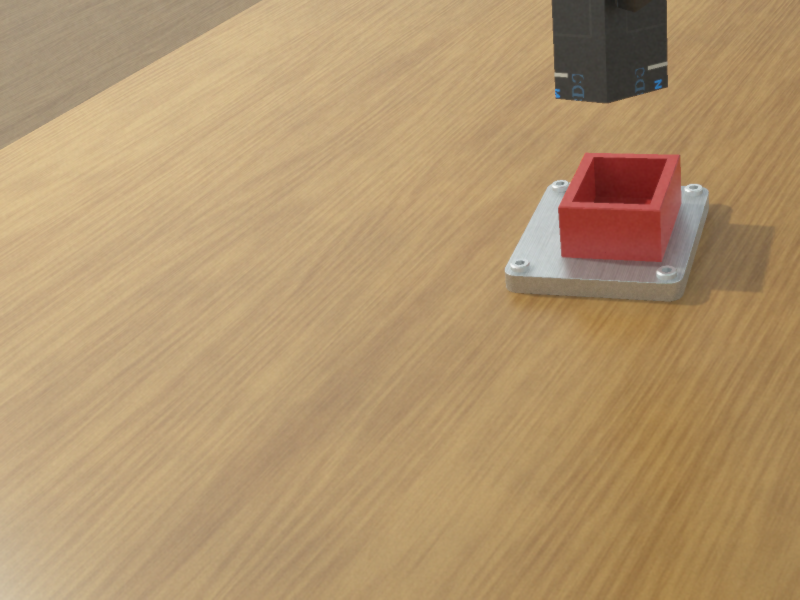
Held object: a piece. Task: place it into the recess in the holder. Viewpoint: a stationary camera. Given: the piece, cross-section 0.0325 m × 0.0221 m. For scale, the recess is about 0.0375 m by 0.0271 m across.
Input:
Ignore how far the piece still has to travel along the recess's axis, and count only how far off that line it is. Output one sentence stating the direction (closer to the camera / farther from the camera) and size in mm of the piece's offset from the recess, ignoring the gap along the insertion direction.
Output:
The piece is 7 mm closer to the camera.
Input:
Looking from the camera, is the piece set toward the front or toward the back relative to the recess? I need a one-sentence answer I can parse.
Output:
It is set toward the front.
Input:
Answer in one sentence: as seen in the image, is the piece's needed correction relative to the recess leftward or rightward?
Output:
Its needed correction is rightward.
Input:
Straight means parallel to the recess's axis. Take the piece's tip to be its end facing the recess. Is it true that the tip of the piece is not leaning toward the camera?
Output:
No
